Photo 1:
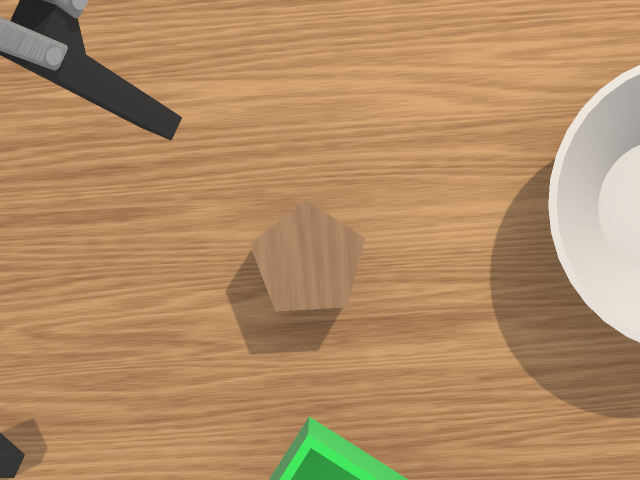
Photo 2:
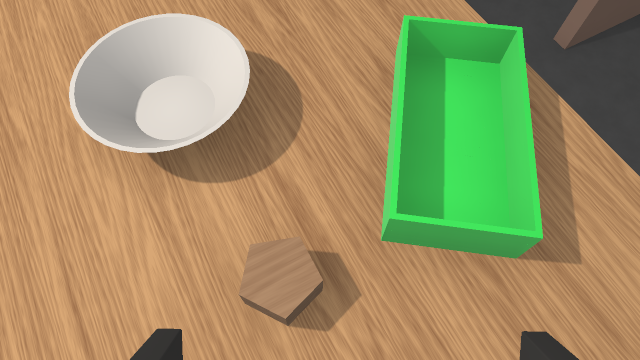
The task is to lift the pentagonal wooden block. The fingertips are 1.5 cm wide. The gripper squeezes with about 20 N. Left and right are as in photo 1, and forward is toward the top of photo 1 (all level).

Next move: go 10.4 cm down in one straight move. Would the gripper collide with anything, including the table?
No.
